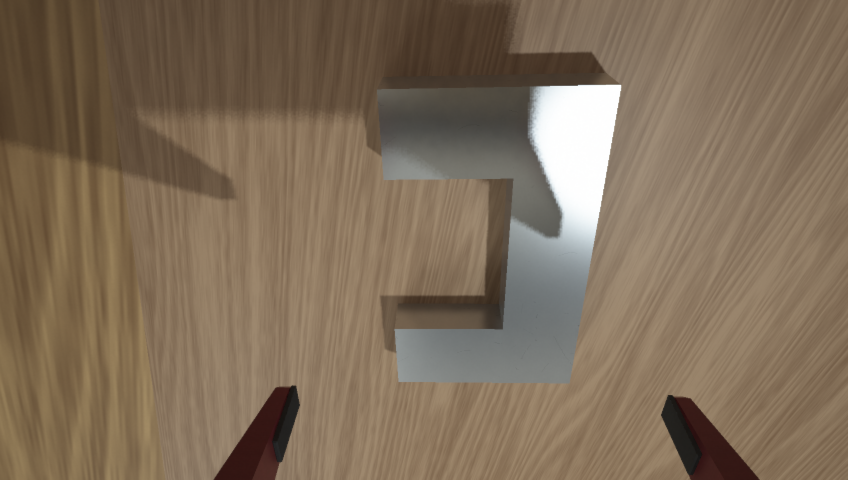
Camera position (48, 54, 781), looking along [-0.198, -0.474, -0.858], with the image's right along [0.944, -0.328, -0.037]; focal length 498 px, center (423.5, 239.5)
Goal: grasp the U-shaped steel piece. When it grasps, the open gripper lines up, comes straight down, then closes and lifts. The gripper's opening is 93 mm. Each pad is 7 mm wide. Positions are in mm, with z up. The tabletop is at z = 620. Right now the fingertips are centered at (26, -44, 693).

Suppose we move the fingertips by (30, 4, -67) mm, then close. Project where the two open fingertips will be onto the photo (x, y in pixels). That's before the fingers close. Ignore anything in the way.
(414, 225) and (678, 229)

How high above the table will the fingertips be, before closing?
6 mm

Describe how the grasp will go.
It's held firmly, and lifts cleanly.

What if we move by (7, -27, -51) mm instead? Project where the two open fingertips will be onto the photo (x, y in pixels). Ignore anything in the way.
(383, 332) and (639, 338)

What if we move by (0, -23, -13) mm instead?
(343, 413) and (655, 422)

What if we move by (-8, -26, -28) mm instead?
(332, 386) and (613, 393)

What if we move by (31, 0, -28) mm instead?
(416, 298) and (737, 304)

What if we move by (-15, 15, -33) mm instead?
(260, 287) and (565, 293)

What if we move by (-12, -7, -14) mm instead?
(286, 380) and (605, 388)

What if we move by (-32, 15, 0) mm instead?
(159, 380) and (523, 390)
